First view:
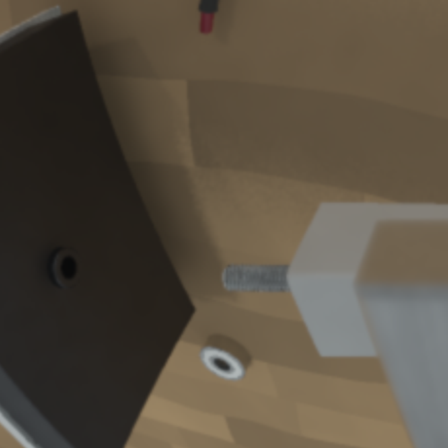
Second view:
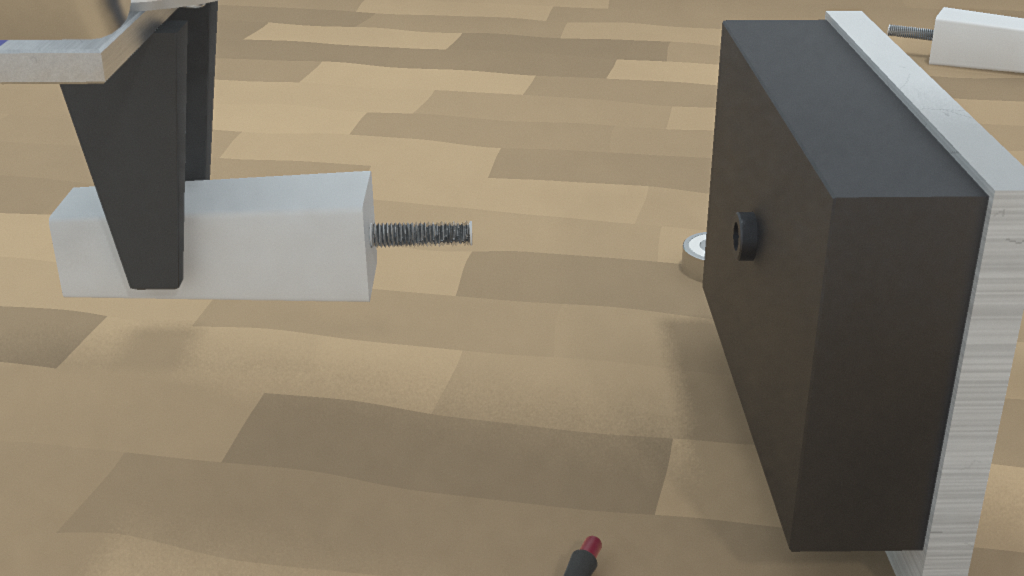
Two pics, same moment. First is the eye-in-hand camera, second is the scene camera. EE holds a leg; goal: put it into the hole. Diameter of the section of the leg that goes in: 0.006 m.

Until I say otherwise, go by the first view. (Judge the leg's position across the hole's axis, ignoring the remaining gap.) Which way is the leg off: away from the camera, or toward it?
toward

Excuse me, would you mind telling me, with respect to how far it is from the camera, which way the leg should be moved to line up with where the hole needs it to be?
Farther from the camera

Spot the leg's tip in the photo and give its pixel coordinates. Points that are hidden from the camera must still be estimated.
[229, 277]

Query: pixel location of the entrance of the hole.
[68, 267]

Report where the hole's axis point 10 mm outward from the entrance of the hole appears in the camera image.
[90, 269]

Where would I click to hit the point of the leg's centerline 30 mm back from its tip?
[350, 279]

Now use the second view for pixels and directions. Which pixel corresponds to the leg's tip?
[472, 233]

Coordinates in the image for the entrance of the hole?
[735, 236]

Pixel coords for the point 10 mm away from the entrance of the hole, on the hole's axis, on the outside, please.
[692, 236]

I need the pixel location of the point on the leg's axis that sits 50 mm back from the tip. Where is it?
[254, 237]

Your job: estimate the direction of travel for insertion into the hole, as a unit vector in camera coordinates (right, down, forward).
[1.00, -0.01, 0.01]

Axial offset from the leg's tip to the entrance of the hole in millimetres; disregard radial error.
61.2 mm

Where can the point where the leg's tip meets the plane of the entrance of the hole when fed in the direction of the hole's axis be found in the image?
[737, 231]

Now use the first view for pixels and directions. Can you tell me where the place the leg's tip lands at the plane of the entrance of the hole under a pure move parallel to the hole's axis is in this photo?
[63, 268]

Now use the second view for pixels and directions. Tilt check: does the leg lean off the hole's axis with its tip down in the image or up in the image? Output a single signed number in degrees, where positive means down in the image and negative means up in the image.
-1

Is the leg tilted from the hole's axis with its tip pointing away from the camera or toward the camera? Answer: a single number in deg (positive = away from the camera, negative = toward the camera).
0
